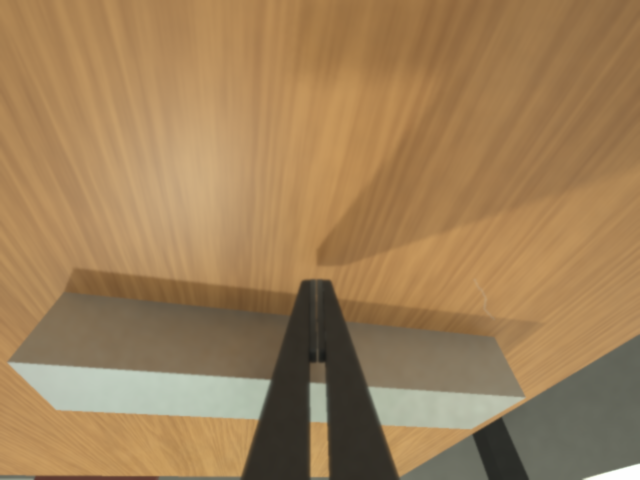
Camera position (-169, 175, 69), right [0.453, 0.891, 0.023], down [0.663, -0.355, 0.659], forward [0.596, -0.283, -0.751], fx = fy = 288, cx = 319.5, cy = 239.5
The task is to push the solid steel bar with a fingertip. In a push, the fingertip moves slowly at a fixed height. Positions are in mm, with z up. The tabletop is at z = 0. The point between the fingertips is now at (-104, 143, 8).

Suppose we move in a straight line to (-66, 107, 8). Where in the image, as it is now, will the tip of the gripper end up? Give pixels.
(283, 359)

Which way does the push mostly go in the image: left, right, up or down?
down

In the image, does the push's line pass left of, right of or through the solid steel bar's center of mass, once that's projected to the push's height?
Left of it

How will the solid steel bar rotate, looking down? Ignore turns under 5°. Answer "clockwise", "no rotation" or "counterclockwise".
counterclockwise
